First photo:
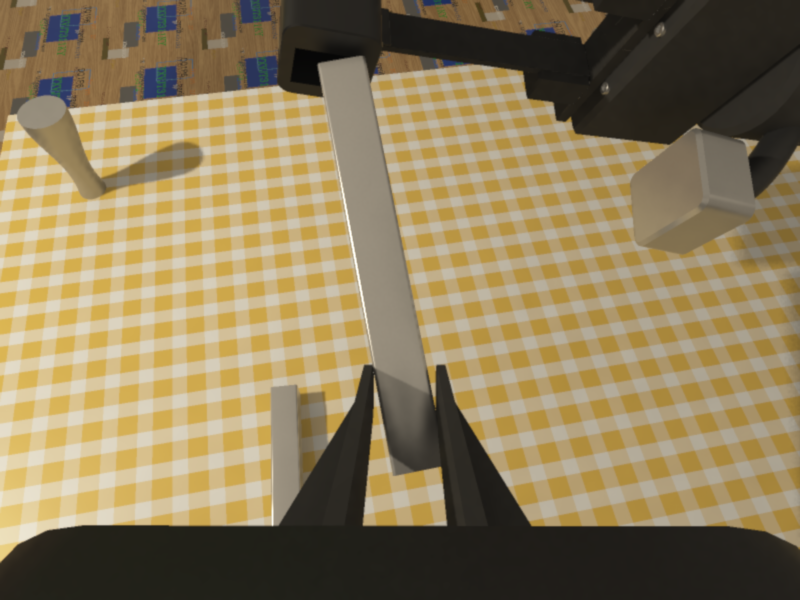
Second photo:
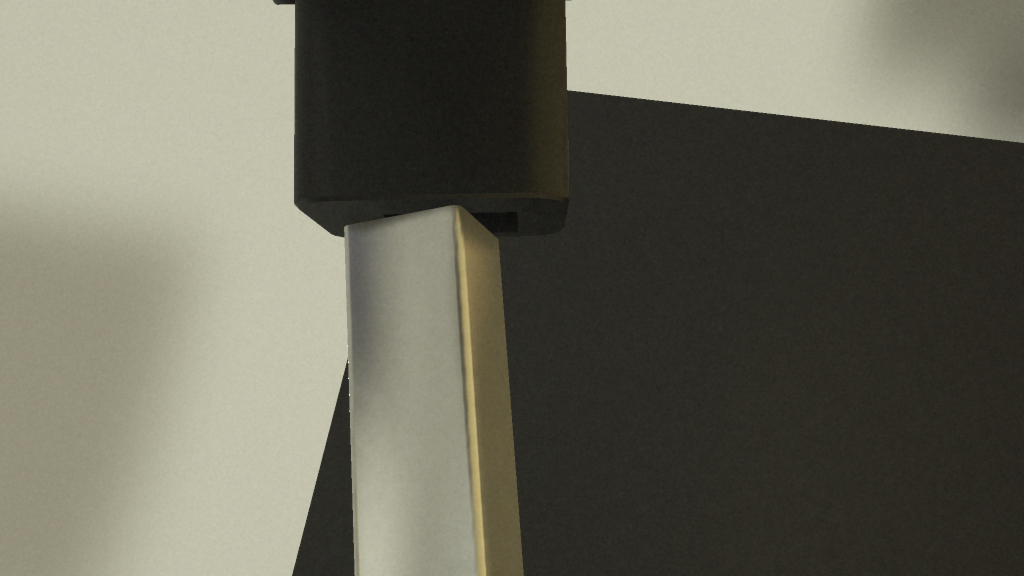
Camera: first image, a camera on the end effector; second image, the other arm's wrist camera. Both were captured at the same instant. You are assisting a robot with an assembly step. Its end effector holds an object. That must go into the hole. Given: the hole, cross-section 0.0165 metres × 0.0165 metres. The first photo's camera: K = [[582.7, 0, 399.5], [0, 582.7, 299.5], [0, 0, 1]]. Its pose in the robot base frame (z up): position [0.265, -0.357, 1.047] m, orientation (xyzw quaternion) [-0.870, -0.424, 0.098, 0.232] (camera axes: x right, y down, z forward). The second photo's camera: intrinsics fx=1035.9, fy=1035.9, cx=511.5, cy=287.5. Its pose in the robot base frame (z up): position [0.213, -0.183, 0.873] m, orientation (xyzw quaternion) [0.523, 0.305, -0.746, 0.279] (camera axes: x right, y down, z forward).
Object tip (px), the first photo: (343, 73)
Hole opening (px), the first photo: (318, 69)
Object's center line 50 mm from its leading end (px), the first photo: (371, 218)
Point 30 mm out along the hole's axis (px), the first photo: (316, 150)
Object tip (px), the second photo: (423, 234)
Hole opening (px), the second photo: (454, 223)
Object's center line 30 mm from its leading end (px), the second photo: (437, 480)
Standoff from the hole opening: 2.5 mm
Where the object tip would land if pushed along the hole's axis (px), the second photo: (423, 214)
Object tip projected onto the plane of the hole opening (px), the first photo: (343, 66)
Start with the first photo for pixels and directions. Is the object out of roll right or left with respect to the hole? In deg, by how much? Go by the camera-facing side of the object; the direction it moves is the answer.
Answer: Left, 16.3 deg
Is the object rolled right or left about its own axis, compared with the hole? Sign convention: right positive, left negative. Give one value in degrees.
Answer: -16.3
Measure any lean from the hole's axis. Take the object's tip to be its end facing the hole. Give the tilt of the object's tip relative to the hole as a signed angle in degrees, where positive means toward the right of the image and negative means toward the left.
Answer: -10.2°
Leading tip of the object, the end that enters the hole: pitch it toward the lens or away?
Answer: Away
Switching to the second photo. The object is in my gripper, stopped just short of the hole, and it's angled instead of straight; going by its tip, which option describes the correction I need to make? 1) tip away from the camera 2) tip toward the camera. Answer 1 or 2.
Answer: 2
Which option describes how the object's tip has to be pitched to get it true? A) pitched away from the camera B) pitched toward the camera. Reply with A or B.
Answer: B
